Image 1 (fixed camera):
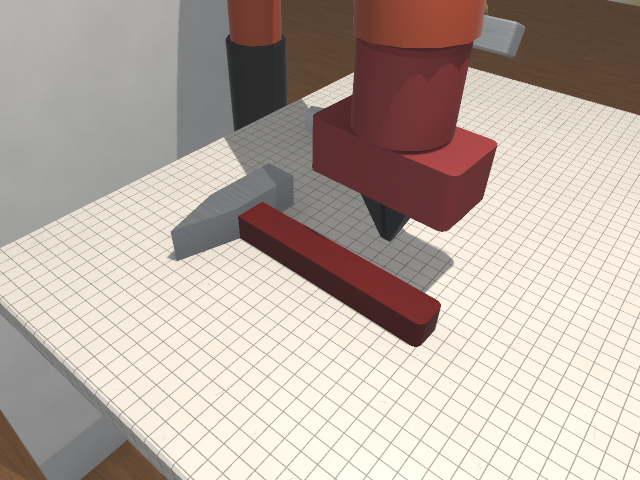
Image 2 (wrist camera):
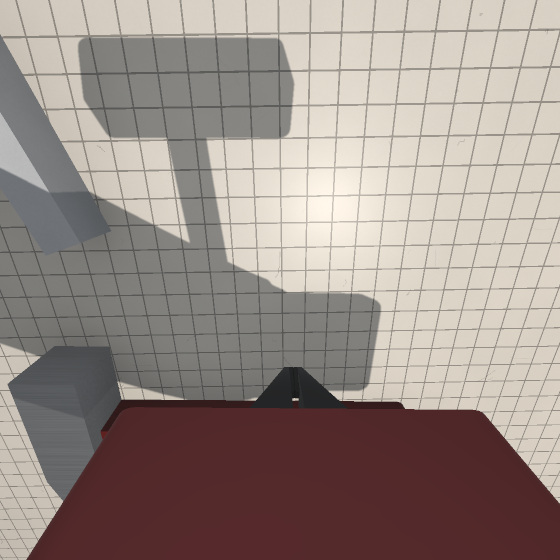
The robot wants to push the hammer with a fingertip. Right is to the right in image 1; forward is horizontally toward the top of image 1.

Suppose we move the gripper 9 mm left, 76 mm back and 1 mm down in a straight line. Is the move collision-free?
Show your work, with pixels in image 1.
Path of the gripper's tip: [387, 238] to [384, 309]
Height above the table: 18 mm to 16 mm
After 41 mm, a finger hits the hammer at [391, 274].
Answer: No
